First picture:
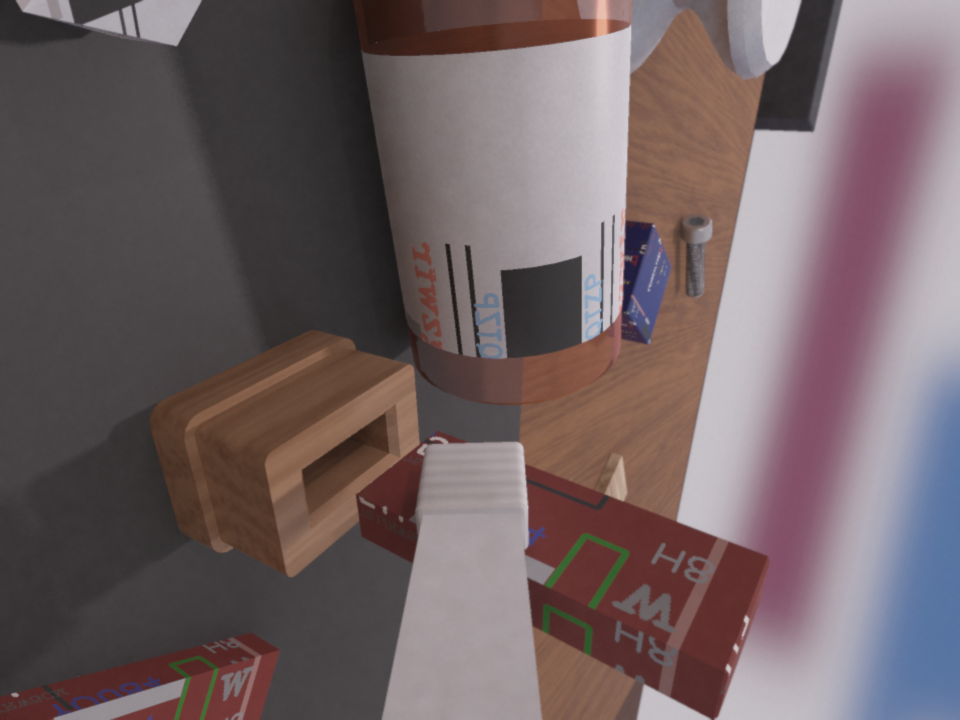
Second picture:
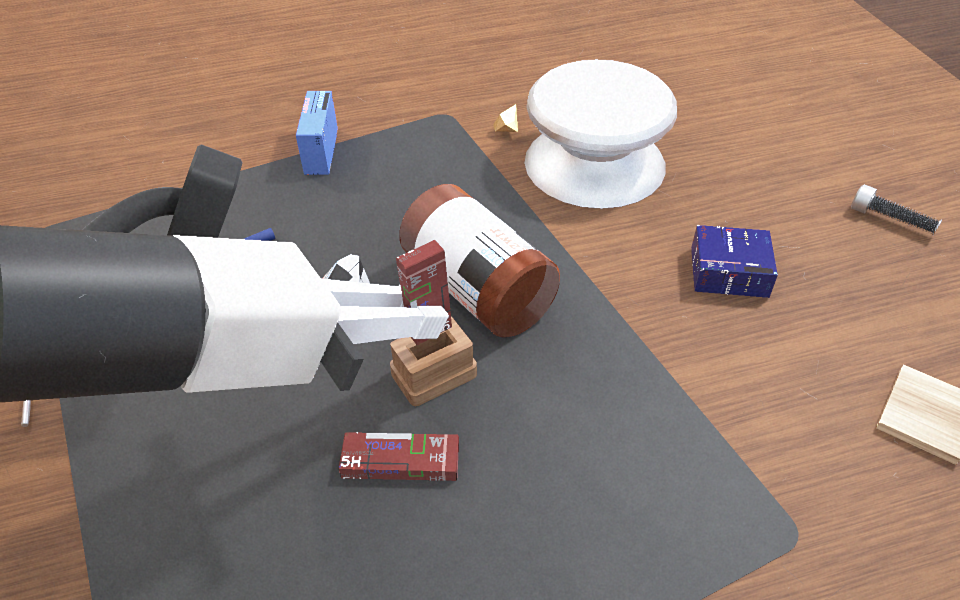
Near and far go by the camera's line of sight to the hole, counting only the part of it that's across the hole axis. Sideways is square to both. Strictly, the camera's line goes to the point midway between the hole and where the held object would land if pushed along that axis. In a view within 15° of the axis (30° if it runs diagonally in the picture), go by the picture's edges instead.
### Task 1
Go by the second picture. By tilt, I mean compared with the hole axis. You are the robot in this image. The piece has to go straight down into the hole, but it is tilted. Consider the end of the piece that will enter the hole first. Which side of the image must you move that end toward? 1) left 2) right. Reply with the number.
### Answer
1

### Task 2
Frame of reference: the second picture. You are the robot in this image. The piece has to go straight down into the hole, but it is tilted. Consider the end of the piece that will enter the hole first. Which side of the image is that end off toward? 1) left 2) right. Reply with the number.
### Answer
2

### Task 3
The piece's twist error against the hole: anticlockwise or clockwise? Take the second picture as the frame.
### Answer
The twist error is anticlockwise.

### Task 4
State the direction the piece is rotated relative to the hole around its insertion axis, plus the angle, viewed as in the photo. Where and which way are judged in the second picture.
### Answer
counterclockwise, 2°

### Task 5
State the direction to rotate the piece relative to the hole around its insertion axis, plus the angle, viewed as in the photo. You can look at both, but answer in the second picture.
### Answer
clockwise, 2°

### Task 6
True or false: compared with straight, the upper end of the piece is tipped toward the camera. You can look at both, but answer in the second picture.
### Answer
True

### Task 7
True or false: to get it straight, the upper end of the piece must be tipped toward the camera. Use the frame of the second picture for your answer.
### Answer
False

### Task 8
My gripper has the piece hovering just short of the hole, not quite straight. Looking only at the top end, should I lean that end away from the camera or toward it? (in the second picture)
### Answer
Away from the camera.
